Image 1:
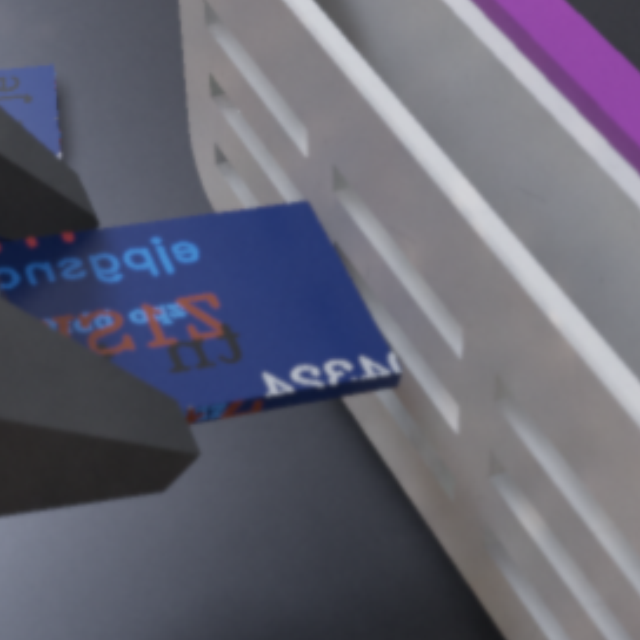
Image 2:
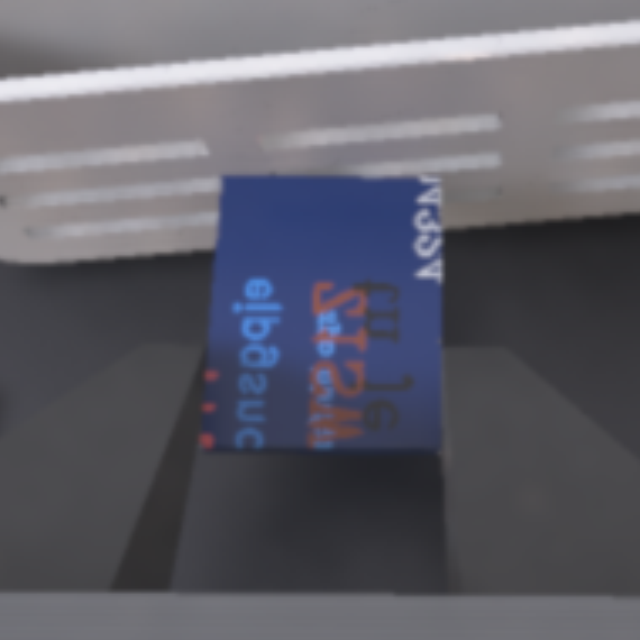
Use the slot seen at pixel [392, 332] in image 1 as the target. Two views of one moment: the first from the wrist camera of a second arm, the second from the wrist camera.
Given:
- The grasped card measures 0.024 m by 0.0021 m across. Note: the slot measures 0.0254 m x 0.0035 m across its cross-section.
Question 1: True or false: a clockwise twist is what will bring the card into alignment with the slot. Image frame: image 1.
False
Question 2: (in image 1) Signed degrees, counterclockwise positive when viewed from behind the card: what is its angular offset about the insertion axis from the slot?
-4
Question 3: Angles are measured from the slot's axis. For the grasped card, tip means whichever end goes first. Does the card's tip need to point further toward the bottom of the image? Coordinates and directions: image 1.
No
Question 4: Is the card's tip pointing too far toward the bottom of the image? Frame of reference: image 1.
Yes
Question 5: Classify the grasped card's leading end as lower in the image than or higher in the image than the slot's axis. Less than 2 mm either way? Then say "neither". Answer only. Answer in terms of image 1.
higher
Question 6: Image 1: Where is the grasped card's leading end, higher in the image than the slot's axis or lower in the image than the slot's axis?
higher
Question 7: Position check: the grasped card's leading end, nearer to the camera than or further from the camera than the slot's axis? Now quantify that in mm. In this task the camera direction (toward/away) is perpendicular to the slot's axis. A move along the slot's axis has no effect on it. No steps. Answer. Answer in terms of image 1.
further, 3.7 mm
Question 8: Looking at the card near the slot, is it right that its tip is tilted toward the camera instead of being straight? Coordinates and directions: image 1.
No
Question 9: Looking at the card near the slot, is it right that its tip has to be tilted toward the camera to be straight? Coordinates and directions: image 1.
Yes
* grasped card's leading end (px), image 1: [353, 289]
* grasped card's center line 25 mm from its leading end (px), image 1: [95, 330]
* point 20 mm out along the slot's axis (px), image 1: [191, 399]
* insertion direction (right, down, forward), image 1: [0.90, -0.31, 0.30]
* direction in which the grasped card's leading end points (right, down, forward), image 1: [0.92, -0.16, 0.36]
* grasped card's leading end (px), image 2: [331, 179]
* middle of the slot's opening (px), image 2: [386, 169]
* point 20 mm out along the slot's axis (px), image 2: [397, 339]
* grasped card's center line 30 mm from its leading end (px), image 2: [322, 432]
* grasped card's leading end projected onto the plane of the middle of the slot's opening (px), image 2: [330, 170]
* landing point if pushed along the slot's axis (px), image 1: [363, 286]
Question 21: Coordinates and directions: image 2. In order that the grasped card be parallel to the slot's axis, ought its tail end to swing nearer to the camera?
no
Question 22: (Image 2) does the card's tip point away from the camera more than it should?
yes
